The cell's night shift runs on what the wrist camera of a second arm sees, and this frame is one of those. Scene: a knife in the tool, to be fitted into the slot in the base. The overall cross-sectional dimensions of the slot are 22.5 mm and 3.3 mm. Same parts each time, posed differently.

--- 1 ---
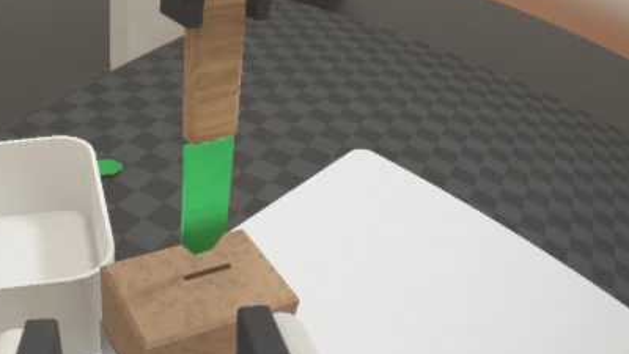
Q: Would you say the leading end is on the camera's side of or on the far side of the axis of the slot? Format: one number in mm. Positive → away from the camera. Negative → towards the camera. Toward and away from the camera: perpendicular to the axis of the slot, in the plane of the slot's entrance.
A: +1.0

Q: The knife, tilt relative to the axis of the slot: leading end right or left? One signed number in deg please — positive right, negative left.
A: +2

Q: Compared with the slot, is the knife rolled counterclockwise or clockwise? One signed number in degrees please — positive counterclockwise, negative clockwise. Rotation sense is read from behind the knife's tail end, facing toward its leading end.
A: +1

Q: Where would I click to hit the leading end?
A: (202, 252)

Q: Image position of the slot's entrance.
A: (207, 271)

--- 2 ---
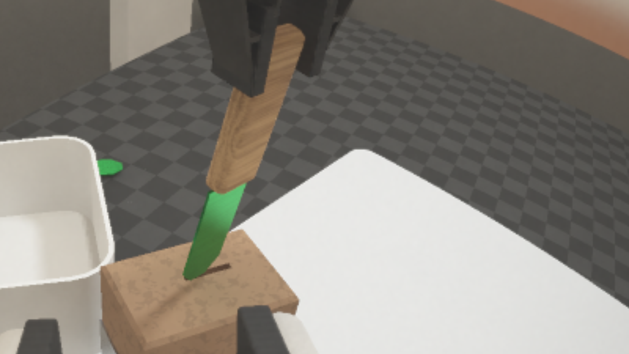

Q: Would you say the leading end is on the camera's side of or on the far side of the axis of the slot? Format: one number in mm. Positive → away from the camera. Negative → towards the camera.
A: -5.8

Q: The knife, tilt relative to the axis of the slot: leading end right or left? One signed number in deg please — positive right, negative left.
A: -8

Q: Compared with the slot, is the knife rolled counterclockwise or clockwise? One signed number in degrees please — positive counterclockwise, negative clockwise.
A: +17

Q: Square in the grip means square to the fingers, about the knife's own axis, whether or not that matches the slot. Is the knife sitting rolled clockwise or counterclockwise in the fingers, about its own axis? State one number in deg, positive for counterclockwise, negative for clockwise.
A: +3

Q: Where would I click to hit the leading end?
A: (197, 276)

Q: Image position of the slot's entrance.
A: (207, 271)

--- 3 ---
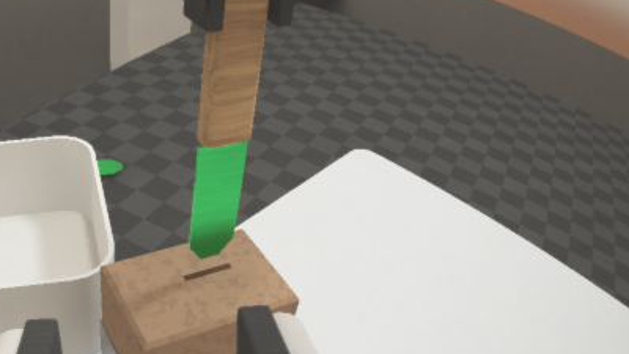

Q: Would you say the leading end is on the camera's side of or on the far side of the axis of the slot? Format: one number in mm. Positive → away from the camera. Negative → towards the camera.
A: 0.0

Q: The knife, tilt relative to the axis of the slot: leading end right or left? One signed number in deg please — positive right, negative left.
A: 0

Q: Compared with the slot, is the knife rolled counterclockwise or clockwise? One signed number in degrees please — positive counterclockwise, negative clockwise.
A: 0

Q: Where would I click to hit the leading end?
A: (209, 256)

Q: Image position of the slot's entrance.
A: (207, 271)

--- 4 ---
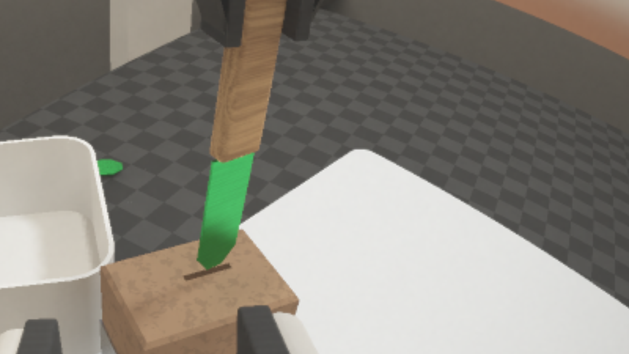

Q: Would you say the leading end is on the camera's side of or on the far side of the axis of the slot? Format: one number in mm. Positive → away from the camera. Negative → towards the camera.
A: -1.7

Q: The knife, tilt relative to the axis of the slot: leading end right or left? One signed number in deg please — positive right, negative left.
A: -2

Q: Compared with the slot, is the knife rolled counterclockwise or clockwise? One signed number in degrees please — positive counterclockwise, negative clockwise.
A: +12

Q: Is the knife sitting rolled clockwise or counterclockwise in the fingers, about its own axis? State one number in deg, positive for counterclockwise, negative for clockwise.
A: +12

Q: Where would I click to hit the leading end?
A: (213, 266)

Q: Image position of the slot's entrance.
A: (207, 271)

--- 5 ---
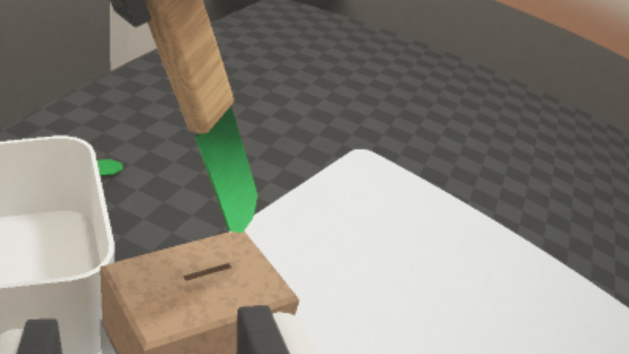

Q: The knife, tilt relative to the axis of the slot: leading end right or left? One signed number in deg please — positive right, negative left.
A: +18

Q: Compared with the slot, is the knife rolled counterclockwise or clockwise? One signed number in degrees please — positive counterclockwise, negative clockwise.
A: +28

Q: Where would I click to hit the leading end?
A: (247, 225)

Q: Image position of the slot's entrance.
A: (207, 271)

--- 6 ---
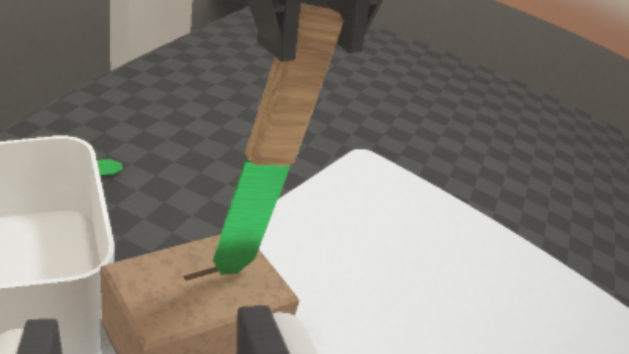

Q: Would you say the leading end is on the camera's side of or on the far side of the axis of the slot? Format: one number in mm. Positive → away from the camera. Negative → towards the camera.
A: -0.2

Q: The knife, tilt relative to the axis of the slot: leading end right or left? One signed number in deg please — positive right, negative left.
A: -8

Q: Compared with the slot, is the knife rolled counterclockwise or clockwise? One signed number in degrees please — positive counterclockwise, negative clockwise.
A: -5

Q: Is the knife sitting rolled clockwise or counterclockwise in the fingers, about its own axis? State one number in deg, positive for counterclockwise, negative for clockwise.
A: -1

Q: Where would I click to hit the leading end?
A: (229, 273)

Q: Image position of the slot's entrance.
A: (207, 271)

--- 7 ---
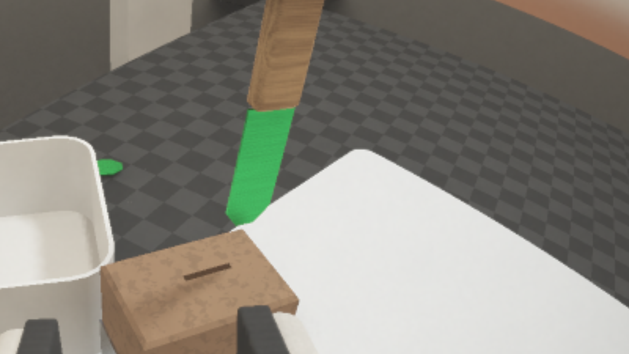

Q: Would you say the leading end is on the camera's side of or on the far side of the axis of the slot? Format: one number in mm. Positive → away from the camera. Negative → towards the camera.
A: +8.3

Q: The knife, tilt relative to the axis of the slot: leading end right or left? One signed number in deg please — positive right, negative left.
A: -3

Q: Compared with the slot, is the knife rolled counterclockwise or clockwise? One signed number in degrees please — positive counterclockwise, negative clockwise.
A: 0

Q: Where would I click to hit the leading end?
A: (244, 224)

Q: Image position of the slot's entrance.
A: (207, 271)

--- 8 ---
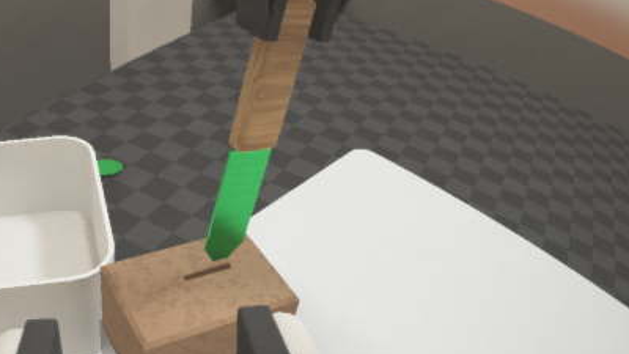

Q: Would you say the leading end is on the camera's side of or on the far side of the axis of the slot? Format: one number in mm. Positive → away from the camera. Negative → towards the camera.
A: +6.6

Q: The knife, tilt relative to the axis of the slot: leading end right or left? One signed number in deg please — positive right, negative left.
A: -6

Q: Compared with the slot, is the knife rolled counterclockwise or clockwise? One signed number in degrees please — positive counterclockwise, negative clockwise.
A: +6

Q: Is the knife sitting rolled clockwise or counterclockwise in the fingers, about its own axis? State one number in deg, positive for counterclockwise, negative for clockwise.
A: -1

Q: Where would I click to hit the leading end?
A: (219, 259)

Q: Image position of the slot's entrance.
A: (207, 271)
